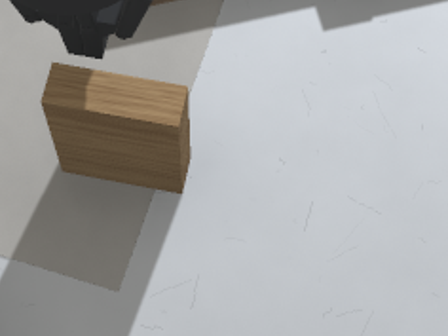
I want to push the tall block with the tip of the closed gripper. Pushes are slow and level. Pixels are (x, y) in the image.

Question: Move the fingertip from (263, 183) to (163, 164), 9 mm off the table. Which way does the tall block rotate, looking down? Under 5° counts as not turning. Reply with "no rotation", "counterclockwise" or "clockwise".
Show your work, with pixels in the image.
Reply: In the image, it goes mostly left.
The center of mass is at (121, 131). Projected to the push's height, it's at (125, 157).
The push's line passes through the center of mass.
Pushing left, through the center of mass, slides it with almost no turn.
Answer: no rotation
